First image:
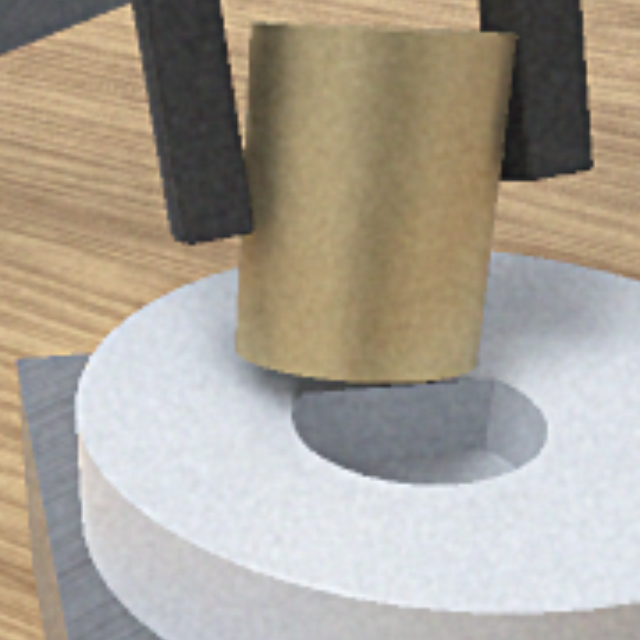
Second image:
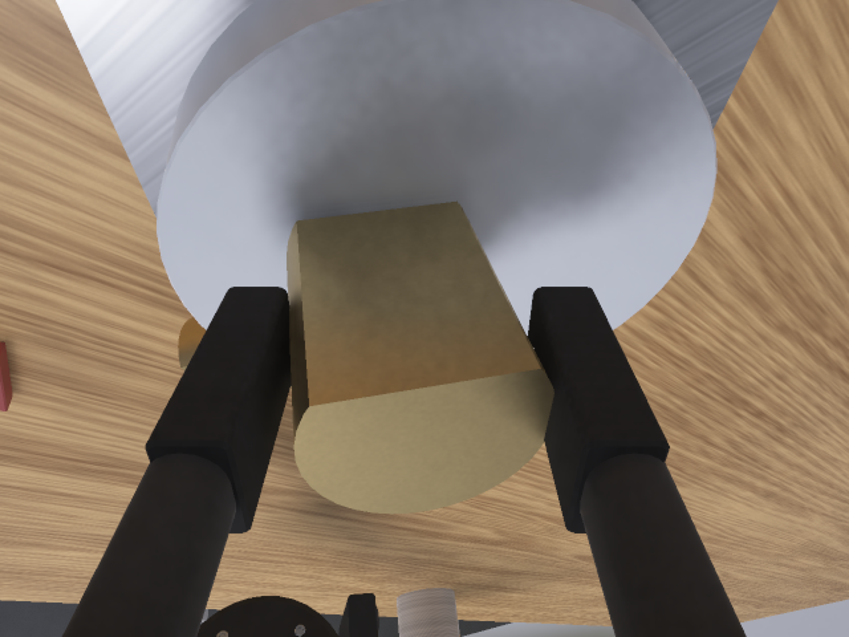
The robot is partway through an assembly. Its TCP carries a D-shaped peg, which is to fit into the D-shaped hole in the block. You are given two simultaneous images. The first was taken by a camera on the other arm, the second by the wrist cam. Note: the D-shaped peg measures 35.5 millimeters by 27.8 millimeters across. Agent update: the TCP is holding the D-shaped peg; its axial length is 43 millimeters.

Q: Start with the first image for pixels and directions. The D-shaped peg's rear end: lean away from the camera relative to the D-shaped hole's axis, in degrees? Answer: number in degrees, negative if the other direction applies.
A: 14
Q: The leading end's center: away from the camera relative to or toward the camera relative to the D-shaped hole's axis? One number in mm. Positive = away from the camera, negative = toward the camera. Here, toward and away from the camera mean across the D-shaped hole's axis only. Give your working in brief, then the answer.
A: The first image: leading end at (355, 354), D-shaped hole at (419, 419)
The second image: leading end at (382, 257), D-shaped hole at (409, 289)
Let g be the gap along the axis, d the offset away from the first image's camera, and s the offset to the right in the first image
s ≈ -9.9 mm
In the first image it looks 8.6 mm out along the axis: 0.88 g + 0.47 d + 0.01 s = 8.6
In the second image it looks -6.7 mm out along the axis: 0.78 g - 0.58 d + 0.25 s = -6.7
Solving: g = 3.5 mm, d = 12.0 mm
Final answer: 12.0
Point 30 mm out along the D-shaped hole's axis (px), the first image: (441, 209)
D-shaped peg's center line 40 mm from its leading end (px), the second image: (424, 419)
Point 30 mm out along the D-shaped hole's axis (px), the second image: (426, 415)
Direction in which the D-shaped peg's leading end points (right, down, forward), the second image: [-0.19, -0.63, 0.75]
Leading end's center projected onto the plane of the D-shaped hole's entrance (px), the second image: (380, 244)
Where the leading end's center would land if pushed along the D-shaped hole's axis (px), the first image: (353, 376)
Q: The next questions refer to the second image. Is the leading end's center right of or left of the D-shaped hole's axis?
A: Left
